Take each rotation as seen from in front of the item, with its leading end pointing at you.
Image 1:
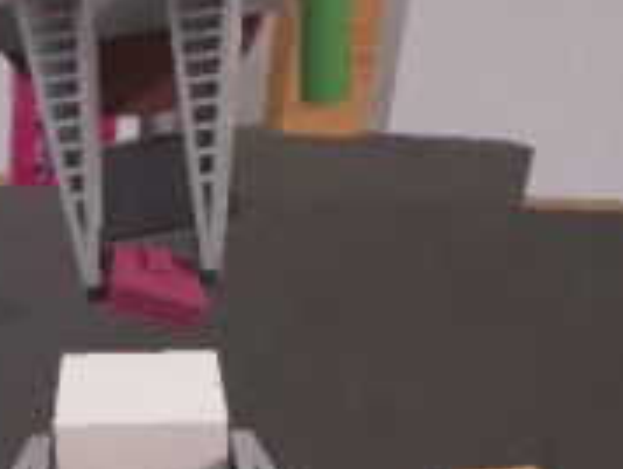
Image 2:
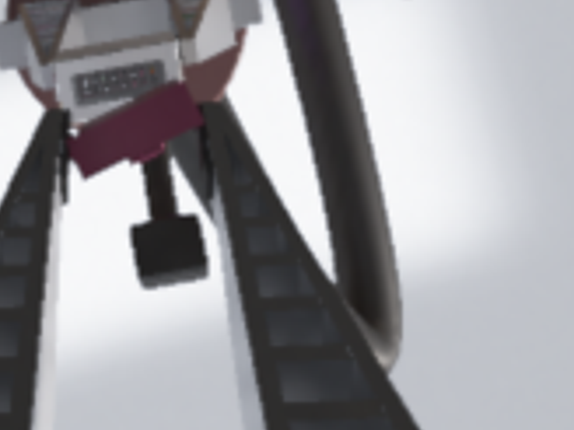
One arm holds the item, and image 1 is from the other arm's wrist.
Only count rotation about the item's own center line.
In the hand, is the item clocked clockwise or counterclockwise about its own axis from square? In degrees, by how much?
clockwise, 24 degrees

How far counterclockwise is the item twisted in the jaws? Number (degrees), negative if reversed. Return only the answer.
-24
